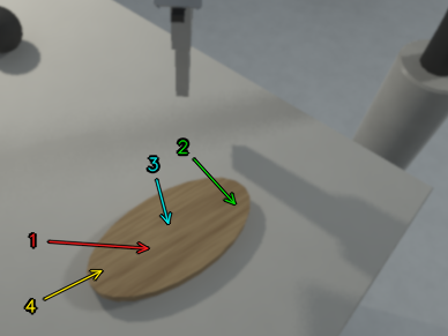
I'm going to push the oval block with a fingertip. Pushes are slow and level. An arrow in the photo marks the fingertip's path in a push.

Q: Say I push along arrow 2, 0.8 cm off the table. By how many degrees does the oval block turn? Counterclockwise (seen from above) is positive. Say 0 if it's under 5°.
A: -27
